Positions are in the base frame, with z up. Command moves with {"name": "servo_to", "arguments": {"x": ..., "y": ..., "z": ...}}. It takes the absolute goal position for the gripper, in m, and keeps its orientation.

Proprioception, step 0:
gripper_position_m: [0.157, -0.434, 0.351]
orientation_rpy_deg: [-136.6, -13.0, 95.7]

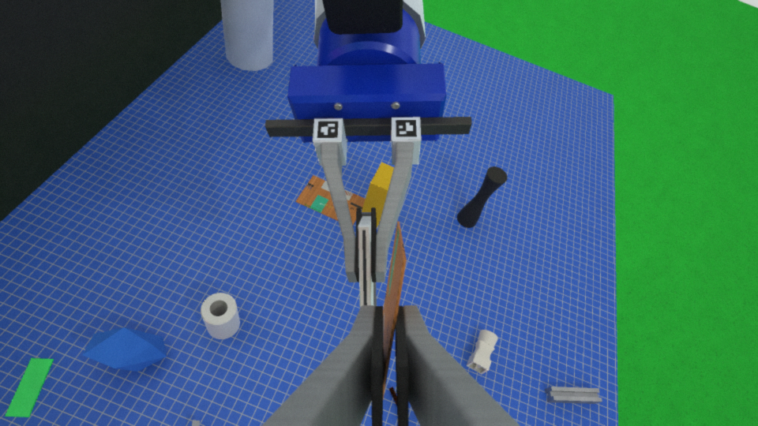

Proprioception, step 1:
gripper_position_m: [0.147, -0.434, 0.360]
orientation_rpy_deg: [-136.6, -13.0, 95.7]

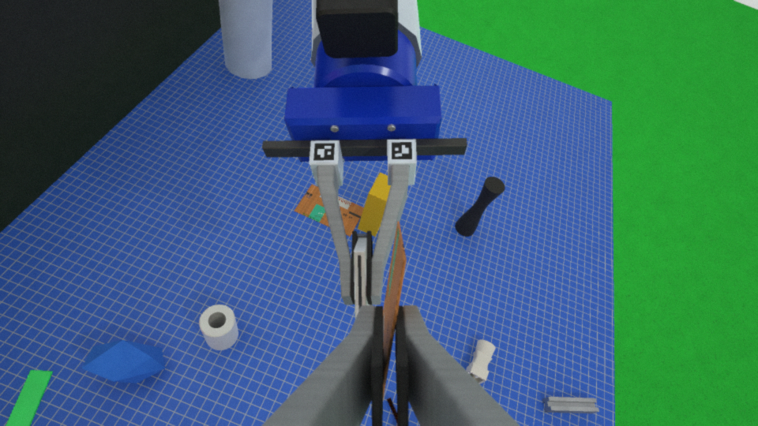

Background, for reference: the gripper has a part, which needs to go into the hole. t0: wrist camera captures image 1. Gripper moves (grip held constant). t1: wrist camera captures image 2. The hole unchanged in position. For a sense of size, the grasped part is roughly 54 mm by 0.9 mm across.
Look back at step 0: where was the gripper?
[0.157, -0.434, 0.351]
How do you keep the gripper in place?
{"name": "servo_to", "arguments": {"x": 0.147, "y": -0.434, "z": 0.360}}
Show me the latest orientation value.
[-136.6, -13.0, 95.7]
